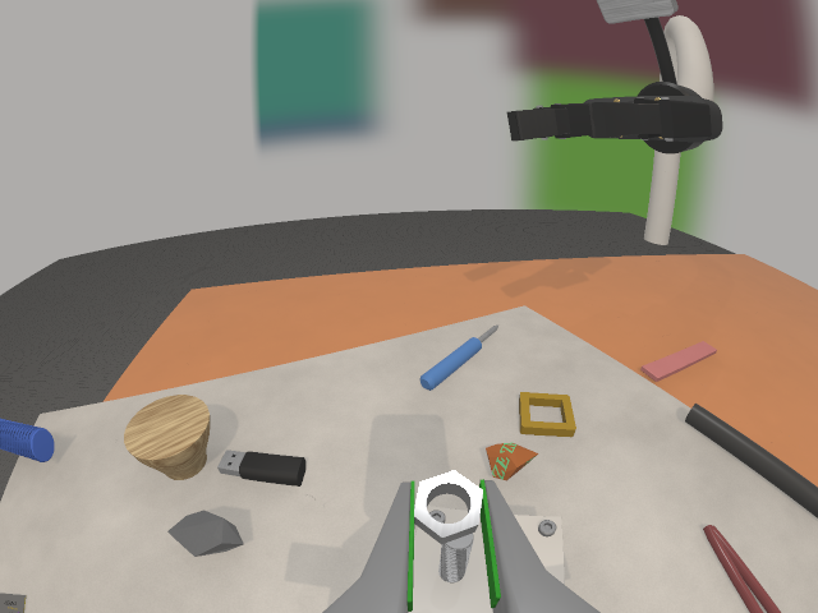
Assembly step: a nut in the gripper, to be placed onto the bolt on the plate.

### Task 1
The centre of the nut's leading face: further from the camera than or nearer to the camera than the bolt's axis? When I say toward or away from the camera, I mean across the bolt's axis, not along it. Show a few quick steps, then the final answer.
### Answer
Bottom at (447, 512), bolt at (458, 536)
Gap along the axis ≈ 16.6 mm
Pushed straight on, it lands at (443, 547)
Its miss has a component of 12.0 px nearer to the camera
Scale that way ≈ 3.35 px/mm
Offset = 12.0 / 3.35 = 3.6 mm
So: nearer
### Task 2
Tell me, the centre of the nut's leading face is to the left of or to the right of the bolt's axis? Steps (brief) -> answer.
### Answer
Bottom at (447, 512), bolt at (458, 536)
Gap along the axis ≈ 16.6 mm
Pushed straight on, it lands at (443, 547)
Its miss has a component of 13.4 px to the left
Scale that way ≈ 4.05 px/mm
Offset = 13.4 / 4.05 = 3.3 mm
So: left
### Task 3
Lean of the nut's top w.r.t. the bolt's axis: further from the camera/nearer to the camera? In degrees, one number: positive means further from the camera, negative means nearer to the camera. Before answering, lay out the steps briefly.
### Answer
Bottom at (447, 512)
10 mm back along its center line: (449, 497)
If it were straight, that would be at (450, 485)
The difference has a component of 11.4 px nearer to the camera
At about 4.09 px/mm, that's 11.4 / 4.09 = 2.8 mm
Its top leans asin(2.8 / 10) = 16° that way, so its bottom points further from the camera
So: -16
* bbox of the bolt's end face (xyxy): [443, 524, 473, 549]
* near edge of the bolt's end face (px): (456, 549)
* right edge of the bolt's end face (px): (473, 538)
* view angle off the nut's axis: 17°
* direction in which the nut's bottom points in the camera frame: [0.05, 0.75, 0.66]
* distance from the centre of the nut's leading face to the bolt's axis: 4.9 mm
